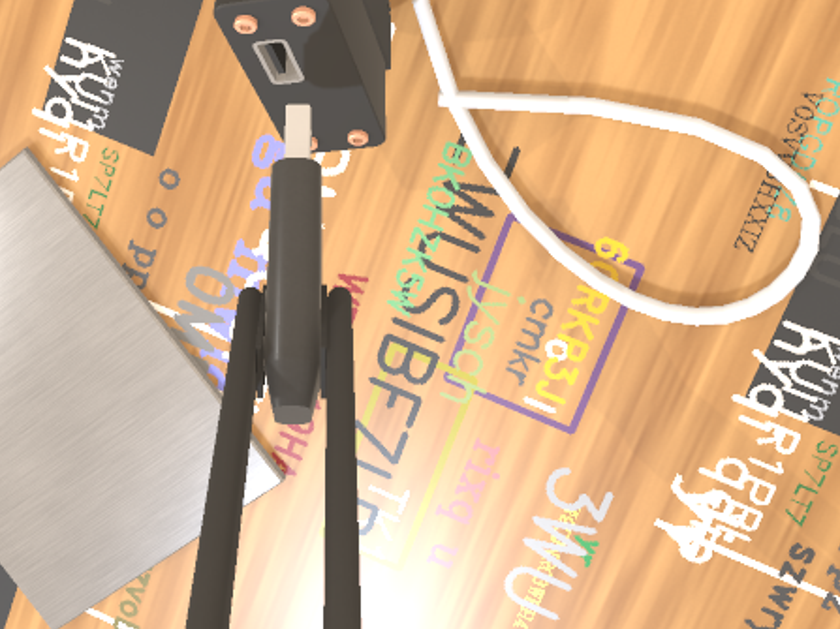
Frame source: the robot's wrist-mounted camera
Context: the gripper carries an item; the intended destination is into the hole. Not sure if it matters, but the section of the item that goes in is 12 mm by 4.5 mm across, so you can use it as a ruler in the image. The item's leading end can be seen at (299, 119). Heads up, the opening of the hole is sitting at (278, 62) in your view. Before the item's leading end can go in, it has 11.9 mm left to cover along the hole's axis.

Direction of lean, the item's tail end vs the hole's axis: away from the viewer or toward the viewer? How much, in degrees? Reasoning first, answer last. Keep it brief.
If it were straight, the item would be seen about 57° from end-on
It's seen about 62° from end-on
Its tail end leans 62 - 57 = 5° away from the viewer, so its tip points toward the viewer
Final answer: 5 degrees away
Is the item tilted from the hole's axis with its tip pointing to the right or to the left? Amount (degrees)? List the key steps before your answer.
Tip at (299, 119)
50 mm back along its center line: (292, 402)
If it were straight, that would be at (281, 394)
The difference has a component of 11.8 px to the right
At about 6.42 px/mm, that's 11.8 / 6.42 = 1.8 mm
Its tail end leans asin(1.8 / 50) = 2° that way, so its tip points to the left
Final answer: 2 degrees left
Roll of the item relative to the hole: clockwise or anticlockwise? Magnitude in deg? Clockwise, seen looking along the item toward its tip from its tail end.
15 degrees clockwise
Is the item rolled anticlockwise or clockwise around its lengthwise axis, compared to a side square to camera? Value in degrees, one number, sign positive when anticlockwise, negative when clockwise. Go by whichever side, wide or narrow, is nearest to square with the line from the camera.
2
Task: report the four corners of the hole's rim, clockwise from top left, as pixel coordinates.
(256, 44), (281, 41), (300, 79), (275, 82)
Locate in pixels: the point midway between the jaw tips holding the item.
(295, 307)
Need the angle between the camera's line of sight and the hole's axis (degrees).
54
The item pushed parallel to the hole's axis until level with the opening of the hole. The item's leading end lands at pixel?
(302, 67)
